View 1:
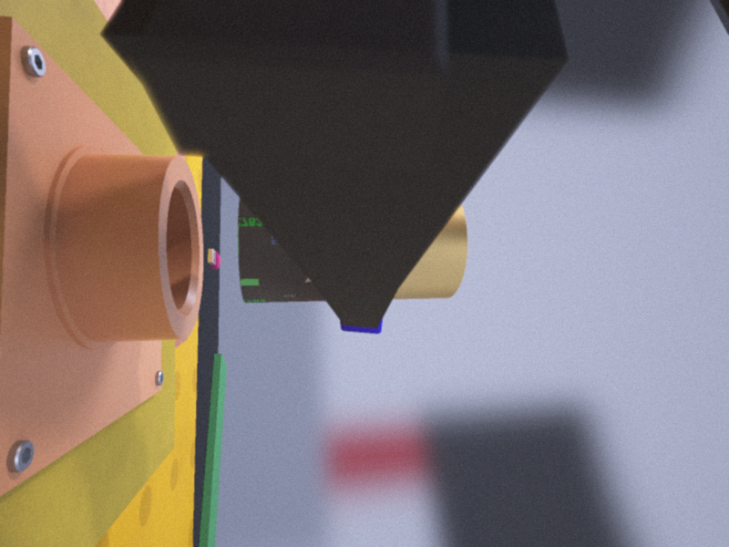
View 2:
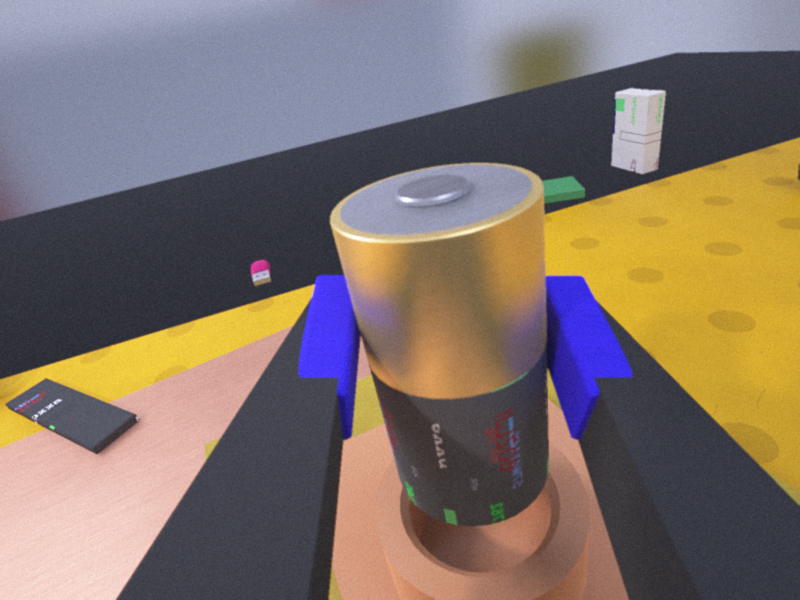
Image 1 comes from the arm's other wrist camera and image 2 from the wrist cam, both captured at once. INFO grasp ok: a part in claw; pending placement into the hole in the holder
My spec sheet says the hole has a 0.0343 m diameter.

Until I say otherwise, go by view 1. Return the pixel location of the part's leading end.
(243, 245)
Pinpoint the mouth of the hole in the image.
(185, 248)
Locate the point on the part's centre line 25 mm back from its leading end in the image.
(330, 245)
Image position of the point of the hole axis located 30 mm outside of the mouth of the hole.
(292, 248)
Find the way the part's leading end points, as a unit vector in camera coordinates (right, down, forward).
[-0.98, 0.01, -0.17]
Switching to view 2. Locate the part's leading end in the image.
(471, 458)
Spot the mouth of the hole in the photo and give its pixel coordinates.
(477, 496)
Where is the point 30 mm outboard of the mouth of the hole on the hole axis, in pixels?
(463, 406)
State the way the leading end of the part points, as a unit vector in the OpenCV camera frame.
[0.18, 0.85, 0.50]
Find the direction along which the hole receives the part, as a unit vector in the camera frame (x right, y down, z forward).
[0.18, 0.85, 0.50]
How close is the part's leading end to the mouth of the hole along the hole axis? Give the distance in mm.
16 mm
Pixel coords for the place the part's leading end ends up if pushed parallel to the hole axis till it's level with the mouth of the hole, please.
(477, 503)
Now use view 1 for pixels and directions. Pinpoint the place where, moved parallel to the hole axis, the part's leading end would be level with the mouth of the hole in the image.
(184, 245)
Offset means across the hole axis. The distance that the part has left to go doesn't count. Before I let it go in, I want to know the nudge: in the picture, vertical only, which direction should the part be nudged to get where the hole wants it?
Down
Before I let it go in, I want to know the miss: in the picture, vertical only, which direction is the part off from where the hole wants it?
Up
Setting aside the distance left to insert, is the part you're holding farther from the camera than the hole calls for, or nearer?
Nearer
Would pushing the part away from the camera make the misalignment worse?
No
